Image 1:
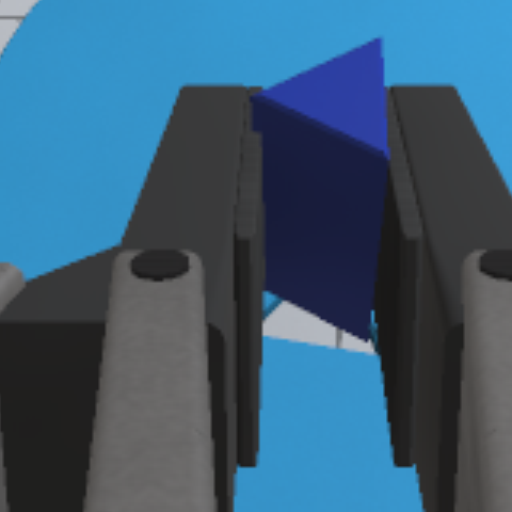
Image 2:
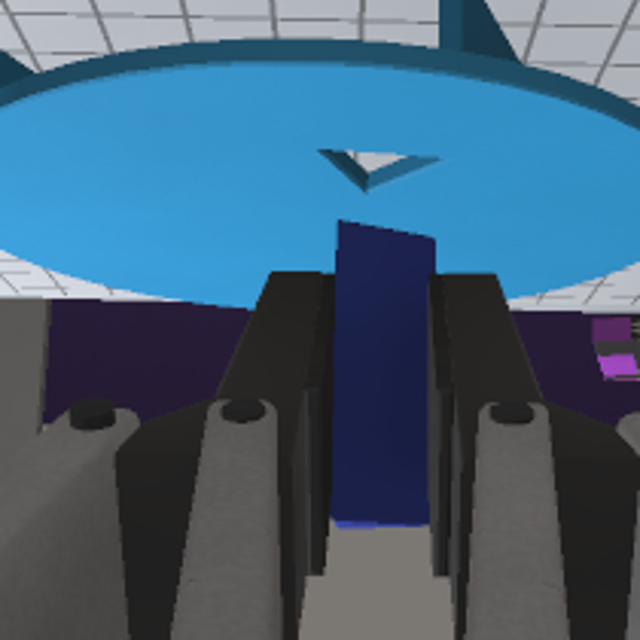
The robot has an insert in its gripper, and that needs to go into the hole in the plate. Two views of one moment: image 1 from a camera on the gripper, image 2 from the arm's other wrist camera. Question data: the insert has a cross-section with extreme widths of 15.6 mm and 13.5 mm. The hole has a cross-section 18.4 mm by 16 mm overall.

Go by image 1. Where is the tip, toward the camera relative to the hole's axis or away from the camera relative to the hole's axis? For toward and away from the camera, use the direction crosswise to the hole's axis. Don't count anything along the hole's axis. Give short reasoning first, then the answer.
Image 1: tip at (329, 288), hole at (319, 306)
Image 2: tip at (371, 235), hole at (379, 168)
Let g be the gap along the axis, d the offset away from image 1's camera, and s the offset to the right in image 1
s ≈ 1.3 mm
In image 1 it looks 2.3 mm out along the axis: 0.47 g + 0.88 d - 0.01 s = 2.3
In image 2 it looks 9.4 mm out along the axis: 0.94 g + 0.35 d - 0.02 s = 9.4
Solving: g = 11.3 mm, d = -3.4 mm
Answer: toward
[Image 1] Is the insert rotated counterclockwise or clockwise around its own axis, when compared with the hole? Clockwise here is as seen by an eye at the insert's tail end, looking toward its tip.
clockwise
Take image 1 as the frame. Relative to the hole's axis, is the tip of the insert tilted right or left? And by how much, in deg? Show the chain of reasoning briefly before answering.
Tip at (329, 288)
30 mm back along its center line: (337, 152)
If it were straight, that would be at (337, 152)
The difference has a component of 0.0 px right
At about 9.4 px/mm, that's 0.0 / 9.4 = 0.0 mm
Its tail end leans asin(0.0 / 30) = 0° that way
Answer: 0 degrees
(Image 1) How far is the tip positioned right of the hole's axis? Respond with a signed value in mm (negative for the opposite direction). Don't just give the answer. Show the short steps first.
Tip at (329, 288), hole at (319, 306)
Gap along the axis ≈ 11.3 mm
Pushed straight in, it lands at (327, 329)
Its miss has a component of 9.5 px right
Scale that way ≈ 7.53 px/mm
Offset = 9.5 / 7.53 = 1.3 mm
Answer: +1.3
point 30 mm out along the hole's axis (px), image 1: (324, 183)
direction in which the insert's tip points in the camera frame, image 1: [0.00, 0.58, 0.81]
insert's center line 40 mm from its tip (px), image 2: (367, 521)
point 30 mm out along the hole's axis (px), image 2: (377, 370)
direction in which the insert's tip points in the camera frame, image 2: [0.01, -0.97, 0.23]
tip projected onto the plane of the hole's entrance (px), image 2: (371, 159)
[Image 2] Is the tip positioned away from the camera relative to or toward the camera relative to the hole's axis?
toward
